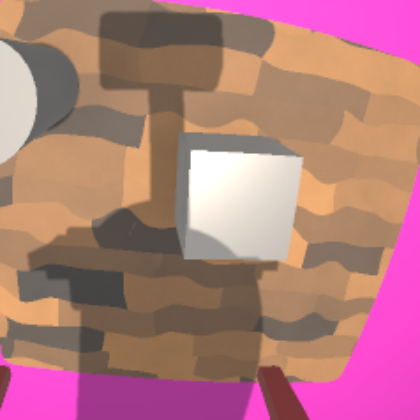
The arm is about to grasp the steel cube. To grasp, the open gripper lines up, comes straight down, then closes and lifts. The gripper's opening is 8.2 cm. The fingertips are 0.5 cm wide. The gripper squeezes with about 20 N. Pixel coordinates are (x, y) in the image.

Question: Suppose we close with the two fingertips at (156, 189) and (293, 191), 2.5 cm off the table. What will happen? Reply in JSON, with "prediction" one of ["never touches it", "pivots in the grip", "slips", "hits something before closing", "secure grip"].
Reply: {"prediction": "secure grip"}
